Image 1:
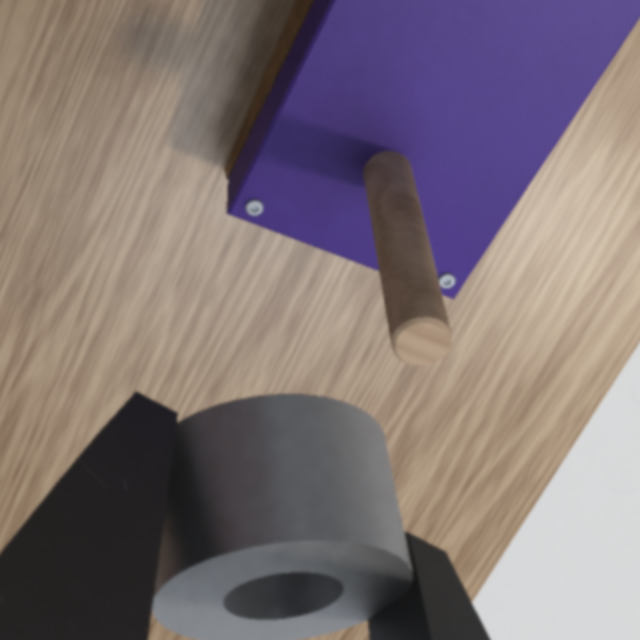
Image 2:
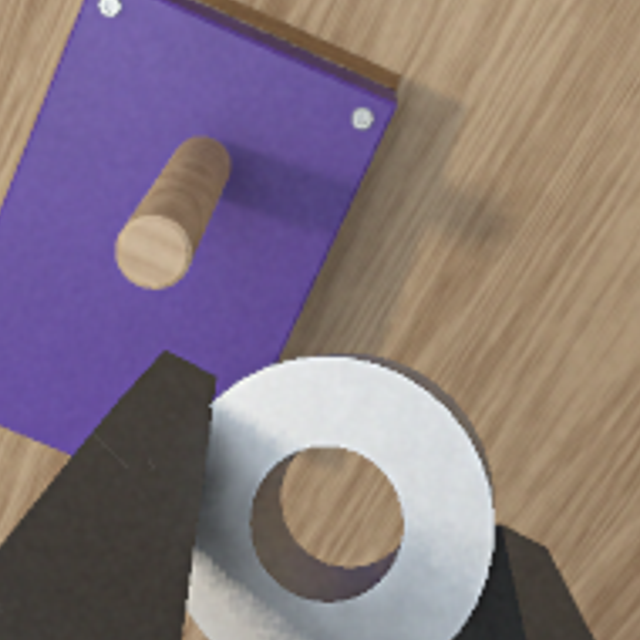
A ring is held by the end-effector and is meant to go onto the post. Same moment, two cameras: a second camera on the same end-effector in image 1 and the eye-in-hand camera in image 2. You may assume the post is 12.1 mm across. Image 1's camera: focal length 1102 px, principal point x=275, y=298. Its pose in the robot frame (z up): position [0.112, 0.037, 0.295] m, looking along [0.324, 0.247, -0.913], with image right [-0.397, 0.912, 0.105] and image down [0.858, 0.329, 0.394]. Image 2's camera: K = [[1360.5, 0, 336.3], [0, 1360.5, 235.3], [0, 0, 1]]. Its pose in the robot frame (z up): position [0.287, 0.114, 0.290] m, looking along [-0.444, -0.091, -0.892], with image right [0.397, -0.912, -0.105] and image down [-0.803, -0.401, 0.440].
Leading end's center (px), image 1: x=265, y=457
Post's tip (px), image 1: x=422, y=344
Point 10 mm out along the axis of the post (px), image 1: x=428, y=376
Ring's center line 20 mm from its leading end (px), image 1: x=281, y=584
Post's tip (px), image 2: x=152, y=253
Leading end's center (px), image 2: x=348, y=498
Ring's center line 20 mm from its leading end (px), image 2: x=328, y=521
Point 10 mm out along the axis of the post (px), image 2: x=143, y=271
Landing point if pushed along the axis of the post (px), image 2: x=349, y=361
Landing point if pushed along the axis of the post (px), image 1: x=264, y=270
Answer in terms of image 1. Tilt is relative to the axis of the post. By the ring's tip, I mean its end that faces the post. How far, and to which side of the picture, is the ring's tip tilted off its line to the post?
3.6° to the left
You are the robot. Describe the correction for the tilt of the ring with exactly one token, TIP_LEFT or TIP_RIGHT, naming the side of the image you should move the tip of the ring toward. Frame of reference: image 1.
TIP_RIGHT
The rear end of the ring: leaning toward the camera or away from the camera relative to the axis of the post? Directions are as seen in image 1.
Away
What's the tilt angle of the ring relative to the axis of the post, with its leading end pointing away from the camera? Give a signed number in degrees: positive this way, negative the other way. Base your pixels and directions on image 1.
-18.9
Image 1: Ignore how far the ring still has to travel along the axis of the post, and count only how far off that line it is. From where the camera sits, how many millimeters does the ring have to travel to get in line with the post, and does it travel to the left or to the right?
28.5 mm, to the right
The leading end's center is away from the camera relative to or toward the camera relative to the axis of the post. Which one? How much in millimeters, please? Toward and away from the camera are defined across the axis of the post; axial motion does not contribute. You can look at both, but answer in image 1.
Toward, 21.5 mm
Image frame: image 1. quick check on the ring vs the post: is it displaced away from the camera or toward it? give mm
toward the camera, 21.5 mm
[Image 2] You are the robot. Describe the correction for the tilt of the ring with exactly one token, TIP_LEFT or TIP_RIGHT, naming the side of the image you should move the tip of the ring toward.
TIP_LEFT
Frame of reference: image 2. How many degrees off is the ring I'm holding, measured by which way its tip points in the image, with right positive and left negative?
10.1°
